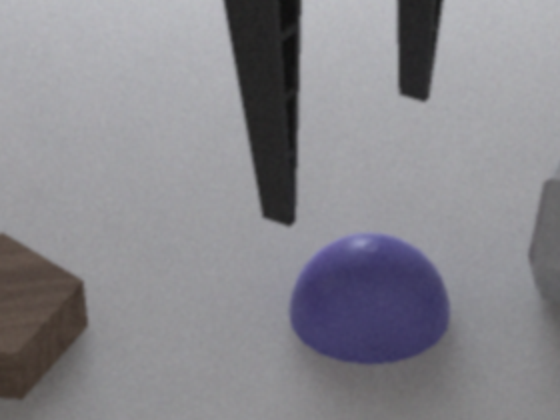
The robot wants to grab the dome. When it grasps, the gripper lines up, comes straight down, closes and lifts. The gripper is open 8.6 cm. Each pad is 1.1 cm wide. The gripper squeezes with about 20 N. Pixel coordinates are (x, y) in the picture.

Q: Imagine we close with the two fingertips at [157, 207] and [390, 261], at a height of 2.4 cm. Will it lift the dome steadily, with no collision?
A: No.
